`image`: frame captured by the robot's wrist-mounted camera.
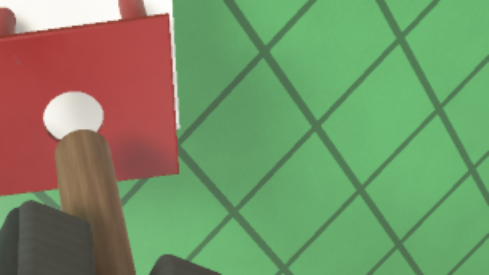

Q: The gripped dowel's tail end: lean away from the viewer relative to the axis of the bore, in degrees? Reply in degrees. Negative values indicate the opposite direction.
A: -1
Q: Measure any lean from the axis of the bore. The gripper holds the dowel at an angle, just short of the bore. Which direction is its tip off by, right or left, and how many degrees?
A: Left, 2 degrees
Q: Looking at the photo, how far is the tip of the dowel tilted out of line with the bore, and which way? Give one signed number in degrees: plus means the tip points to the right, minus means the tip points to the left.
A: -2°
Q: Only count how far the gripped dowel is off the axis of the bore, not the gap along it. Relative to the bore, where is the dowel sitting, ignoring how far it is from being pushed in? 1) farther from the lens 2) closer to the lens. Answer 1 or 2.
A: 2
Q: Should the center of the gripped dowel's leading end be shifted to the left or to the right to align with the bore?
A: left
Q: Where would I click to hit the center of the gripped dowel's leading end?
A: (82, 154)
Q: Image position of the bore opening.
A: (73, 119)
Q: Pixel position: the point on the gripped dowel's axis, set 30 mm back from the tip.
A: (98, 249)
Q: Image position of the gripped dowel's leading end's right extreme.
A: (110, 151)
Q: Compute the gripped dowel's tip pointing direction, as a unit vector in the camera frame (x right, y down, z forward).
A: [-0.05, -0.60, 0.80]
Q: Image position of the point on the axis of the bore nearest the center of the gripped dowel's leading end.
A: (76, 159)
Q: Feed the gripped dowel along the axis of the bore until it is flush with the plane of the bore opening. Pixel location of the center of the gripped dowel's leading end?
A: (79, 114)
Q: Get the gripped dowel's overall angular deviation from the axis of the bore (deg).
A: 2°
